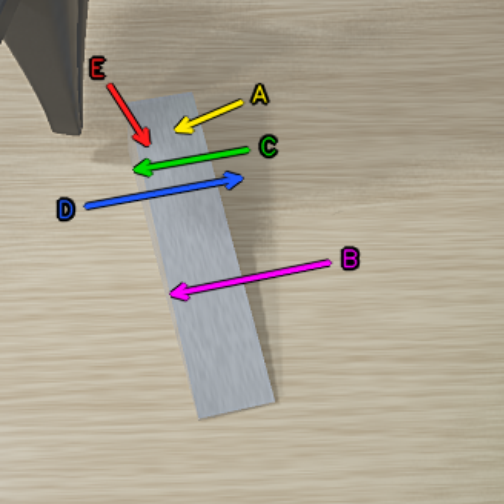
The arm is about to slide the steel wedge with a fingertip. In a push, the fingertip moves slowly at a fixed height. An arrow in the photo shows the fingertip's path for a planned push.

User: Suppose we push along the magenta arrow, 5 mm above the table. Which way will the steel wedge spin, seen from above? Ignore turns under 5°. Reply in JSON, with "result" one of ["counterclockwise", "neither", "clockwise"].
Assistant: {"result": "clockwise"}

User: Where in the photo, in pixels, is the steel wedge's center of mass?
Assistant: [183, 214]

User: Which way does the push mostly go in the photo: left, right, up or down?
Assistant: left

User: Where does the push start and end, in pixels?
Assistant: From [328, 262] to [173, 294]
